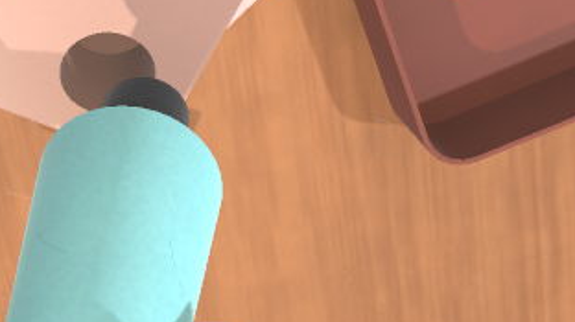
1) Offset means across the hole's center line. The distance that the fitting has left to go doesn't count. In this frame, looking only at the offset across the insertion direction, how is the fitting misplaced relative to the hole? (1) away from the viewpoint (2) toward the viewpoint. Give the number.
1

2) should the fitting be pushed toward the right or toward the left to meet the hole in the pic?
toward the left

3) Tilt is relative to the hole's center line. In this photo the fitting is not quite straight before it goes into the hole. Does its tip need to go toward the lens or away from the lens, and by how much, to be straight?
Toward the lens, 2°

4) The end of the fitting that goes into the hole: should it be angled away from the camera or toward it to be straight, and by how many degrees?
Toward the camera, 2°

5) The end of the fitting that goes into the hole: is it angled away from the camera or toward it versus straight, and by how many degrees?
Away from the camera, 2°

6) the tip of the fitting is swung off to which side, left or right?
right

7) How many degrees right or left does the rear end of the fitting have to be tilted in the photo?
8° right.
